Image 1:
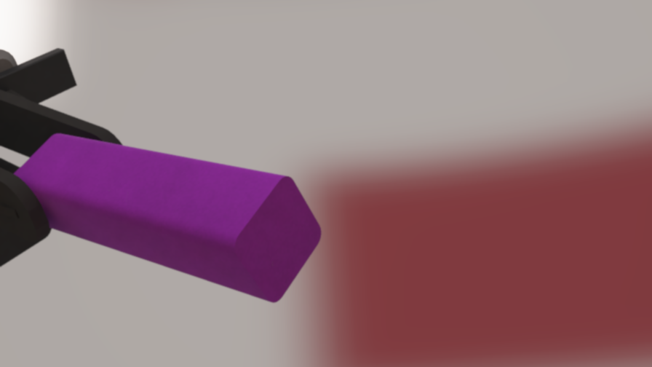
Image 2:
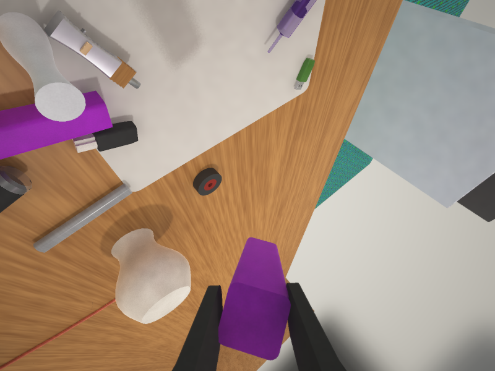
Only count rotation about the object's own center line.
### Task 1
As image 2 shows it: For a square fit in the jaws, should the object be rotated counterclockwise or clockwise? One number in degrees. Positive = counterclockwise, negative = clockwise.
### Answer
17
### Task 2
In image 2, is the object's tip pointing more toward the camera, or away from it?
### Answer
away
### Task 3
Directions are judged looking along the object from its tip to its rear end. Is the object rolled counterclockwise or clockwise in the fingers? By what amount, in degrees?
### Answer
17 degrees counterclockwise
